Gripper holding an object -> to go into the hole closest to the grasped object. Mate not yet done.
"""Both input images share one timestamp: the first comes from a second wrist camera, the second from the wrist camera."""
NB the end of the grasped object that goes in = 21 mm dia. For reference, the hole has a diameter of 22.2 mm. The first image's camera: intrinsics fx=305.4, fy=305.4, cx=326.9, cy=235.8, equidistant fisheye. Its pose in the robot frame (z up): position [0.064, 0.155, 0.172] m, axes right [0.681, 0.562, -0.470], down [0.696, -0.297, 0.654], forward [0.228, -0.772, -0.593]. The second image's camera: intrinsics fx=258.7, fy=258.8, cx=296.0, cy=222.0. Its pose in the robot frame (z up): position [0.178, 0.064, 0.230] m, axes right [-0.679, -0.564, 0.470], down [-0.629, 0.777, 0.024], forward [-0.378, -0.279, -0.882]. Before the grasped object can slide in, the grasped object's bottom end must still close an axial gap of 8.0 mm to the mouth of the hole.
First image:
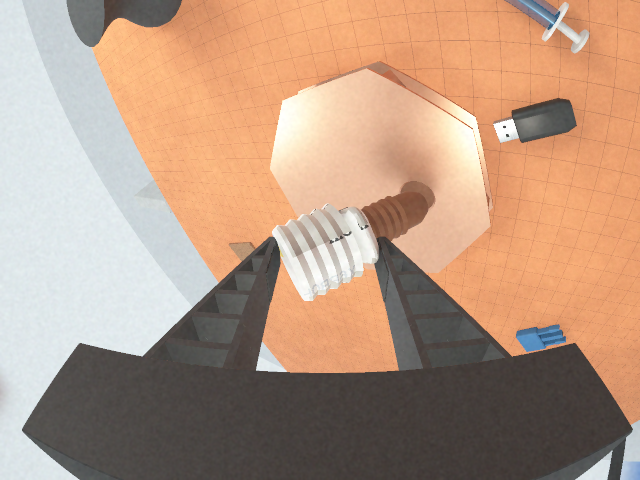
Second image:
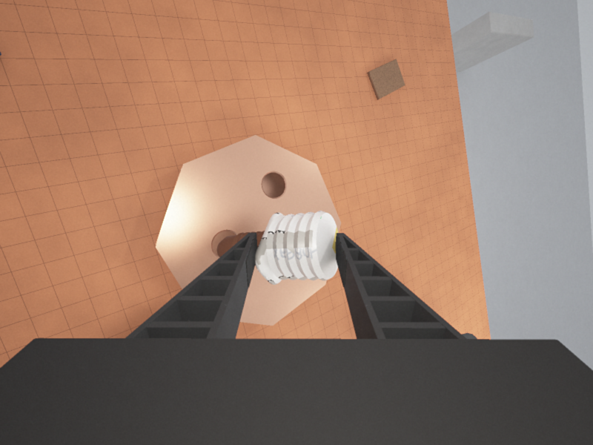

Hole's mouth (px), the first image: [416, 197]
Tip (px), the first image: [420, 203]
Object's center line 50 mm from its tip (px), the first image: [348, 237]
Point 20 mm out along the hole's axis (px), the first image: [407, 216]
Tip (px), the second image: [223, 249]
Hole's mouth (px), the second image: [226, 244]
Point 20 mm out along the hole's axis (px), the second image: [233, 247]
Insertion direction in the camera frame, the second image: [-0.47, -0.02, 0.88]
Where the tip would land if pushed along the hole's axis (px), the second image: [221, 248]
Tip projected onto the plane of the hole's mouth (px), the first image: [423, 195]

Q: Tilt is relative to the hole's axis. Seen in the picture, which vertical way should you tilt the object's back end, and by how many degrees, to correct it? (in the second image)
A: Down, 5°

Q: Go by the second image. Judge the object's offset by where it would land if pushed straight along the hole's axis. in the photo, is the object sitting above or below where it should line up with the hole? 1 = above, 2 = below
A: 2

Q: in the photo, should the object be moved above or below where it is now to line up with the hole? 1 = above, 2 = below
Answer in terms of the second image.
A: 1

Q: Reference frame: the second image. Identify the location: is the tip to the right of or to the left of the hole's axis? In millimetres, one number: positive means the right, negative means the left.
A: -4.1

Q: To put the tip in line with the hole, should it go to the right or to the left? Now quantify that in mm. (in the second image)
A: Right, 4.1 mm

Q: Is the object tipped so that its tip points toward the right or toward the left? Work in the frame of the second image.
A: Its tip points toward the left.

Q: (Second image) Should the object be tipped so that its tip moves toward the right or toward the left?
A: Its tip should move toward the right.

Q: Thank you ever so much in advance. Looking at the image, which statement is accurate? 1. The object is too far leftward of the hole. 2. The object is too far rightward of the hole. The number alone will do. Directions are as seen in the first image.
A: 2

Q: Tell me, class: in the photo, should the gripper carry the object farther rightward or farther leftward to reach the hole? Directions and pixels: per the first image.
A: It should carry it farther leftward.
